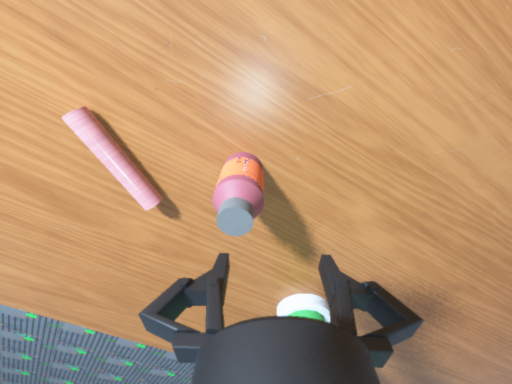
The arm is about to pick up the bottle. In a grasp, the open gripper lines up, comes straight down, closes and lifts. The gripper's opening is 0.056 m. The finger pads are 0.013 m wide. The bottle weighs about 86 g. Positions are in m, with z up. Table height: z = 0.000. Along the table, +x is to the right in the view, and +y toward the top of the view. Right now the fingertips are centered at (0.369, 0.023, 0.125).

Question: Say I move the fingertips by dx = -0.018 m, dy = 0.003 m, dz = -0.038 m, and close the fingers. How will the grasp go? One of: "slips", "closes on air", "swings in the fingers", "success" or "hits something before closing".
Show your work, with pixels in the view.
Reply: Open fingertips: (212, 218) and (285, 220)
Their height above the table: 0.088 m
Way in: clear.
The fingers overlap it by 0.003 m from their tips.
Width at the pads: 0.028 m
Once gripped, the pads press on it head-on.
Weight: about 86 g
Center of mass: (240, 188), 0.001 m horizontally from the middle of where it's gripped
The pads can hold that.
Answer: success

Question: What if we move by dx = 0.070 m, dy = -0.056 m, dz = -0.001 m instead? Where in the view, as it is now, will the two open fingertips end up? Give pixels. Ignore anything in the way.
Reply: (326, 311) and (401, 313)

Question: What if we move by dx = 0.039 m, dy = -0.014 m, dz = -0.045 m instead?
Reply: (284, 230) and (351, 231)
